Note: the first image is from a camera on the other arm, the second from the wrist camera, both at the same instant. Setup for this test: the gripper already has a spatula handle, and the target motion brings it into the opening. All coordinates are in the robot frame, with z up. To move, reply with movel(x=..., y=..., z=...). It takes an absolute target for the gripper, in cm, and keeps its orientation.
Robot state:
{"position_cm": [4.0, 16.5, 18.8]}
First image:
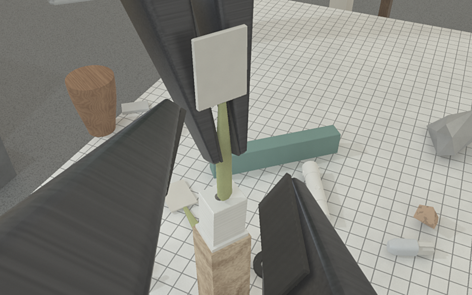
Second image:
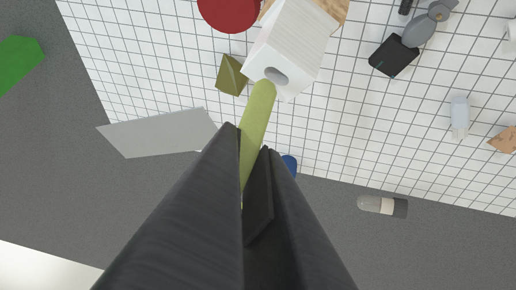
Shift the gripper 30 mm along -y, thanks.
movel(x=4.0, y=13.5, z=18.8)
